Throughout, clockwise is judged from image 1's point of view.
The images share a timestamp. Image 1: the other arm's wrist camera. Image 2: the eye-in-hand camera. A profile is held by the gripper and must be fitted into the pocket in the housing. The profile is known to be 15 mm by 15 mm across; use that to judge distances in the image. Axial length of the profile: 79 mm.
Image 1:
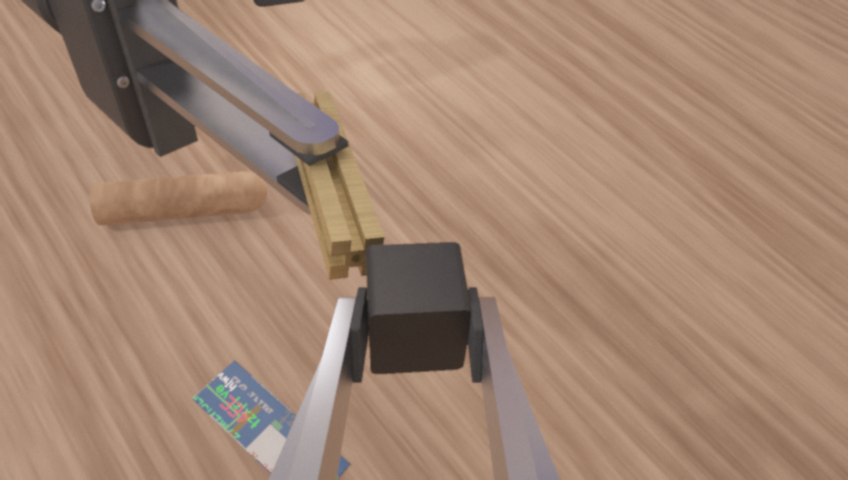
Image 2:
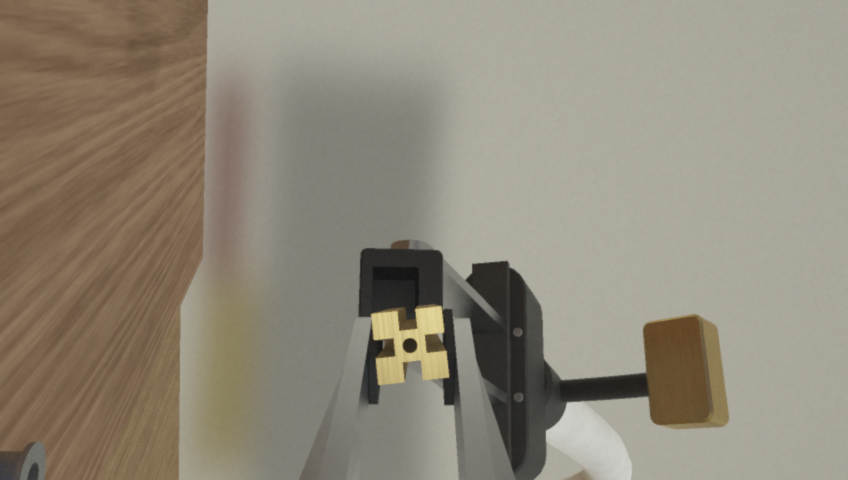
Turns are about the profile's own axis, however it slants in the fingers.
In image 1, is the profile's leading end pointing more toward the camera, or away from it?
toward
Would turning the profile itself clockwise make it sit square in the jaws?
no
